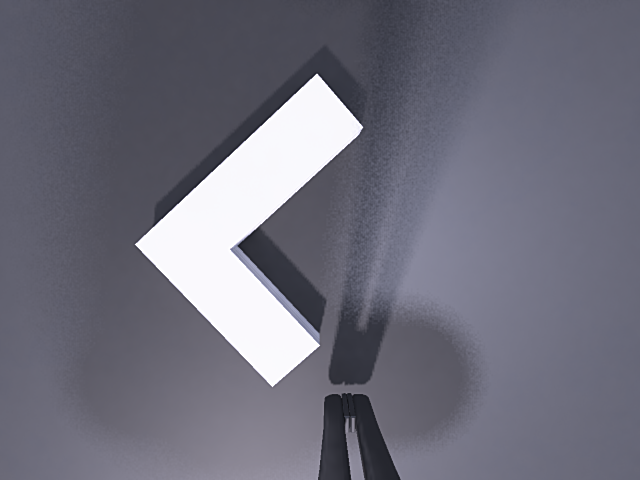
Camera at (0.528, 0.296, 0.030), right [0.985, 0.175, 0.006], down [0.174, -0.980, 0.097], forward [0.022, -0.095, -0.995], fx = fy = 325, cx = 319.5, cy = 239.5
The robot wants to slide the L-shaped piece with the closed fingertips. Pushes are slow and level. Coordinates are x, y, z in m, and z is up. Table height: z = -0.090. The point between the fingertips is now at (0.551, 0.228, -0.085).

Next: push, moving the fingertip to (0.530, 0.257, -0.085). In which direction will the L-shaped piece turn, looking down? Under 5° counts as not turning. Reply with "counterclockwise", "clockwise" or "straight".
straight

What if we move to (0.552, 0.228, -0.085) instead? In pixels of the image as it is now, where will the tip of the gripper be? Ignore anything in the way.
(349, 400)

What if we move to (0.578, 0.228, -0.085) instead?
(417, 411)

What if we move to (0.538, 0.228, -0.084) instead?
(313, 395)
